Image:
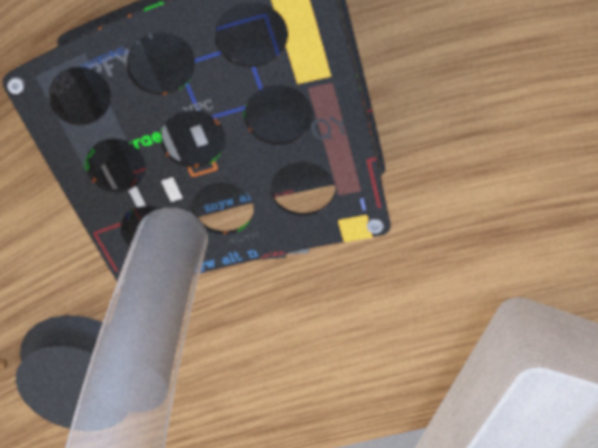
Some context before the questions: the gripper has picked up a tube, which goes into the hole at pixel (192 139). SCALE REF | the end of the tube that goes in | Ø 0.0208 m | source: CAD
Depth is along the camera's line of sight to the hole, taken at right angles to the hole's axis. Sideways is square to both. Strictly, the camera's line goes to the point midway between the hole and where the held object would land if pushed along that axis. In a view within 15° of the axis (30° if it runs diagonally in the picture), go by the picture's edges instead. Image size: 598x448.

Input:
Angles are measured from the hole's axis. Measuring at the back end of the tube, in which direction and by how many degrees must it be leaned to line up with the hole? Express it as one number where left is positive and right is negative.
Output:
+3°
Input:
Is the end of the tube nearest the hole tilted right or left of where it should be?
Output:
left
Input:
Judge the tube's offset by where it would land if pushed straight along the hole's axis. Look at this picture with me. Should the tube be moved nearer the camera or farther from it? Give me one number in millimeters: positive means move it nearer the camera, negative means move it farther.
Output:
+12.7 mm
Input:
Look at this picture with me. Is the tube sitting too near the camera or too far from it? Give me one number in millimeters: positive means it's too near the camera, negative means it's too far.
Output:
-12.7 mm
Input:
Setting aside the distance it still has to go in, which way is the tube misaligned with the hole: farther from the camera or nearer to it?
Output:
Farther
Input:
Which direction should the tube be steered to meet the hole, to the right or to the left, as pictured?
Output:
It should be steered to the left.
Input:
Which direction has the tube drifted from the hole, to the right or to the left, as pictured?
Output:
It has drifted to the right.
